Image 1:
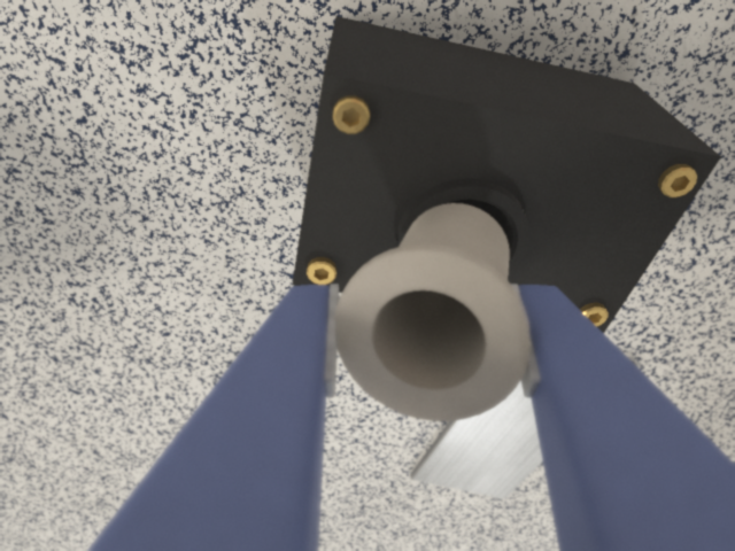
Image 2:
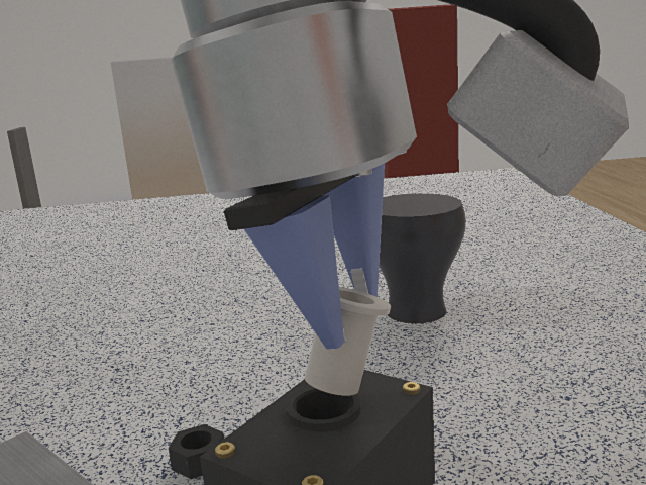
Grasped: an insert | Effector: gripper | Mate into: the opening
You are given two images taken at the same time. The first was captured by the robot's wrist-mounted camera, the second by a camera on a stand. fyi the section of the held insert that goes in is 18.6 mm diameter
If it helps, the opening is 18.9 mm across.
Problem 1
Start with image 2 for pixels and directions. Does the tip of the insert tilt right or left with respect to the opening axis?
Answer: Left

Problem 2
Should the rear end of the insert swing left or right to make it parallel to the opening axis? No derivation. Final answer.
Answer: Left

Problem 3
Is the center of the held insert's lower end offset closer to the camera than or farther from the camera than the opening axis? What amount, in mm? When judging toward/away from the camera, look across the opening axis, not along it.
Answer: 1 mm farther

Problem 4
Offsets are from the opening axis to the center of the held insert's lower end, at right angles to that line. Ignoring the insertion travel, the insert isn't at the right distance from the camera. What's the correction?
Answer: Bring it closer to the camera.

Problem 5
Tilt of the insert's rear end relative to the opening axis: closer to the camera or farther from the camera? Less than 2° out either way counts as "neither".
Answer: Farther

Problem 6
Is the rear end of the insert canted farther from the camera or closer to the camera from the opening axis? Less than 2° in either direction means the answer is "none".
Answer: Farther

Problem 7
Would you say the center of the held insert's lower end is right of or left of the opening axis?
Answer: Right

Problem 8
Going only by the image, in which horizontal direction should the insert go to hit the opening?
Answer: Leftward
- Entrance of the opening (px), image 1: [463, 245]
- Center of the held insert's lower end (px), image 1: [455, 254]
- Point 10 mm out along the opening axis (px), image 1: [471, 277]
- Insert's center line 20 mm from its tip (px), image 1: [438, 305]
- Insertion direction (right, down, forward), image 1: [0.00, -0.62, 0.78]
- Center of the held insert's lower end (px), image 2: [331, 383]
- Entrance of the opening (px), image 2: [323, 403]
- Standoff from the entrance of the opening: 6 mm
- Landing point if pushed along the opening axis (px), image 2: [332, 400]
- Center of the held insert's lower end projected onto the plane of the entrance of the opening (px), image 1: [451, 234]
